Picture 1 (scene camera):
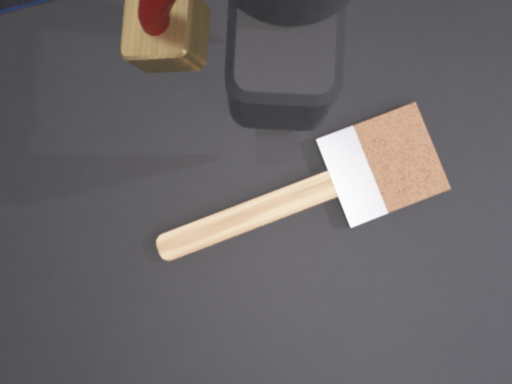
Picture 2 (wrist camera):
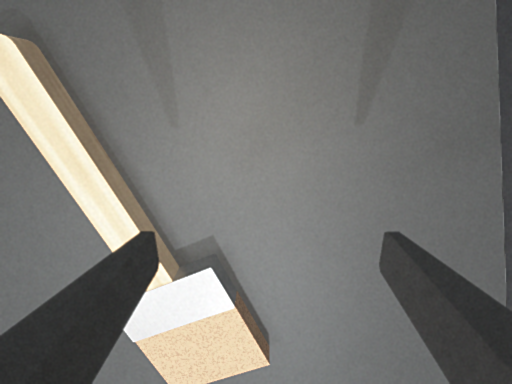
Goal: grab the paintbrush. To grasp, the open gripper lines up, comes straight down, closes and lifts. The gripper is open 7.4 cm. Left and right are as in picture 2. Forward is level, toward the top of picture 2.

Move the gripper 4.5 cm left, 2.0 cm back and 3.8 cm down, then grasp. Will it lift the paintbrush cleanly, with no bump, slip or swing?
Yes

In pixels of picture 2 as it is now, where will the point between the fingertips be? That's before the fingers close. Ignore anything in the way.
(174, 240)

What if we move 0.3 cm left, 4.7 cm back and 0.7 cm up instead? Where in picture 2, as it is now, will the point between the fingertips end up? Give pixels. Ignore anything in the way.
(257, 371)

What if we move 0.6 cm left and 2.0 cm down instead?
(252, 221)

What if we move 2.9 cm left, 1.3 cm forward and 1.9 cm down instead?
(192, 191)
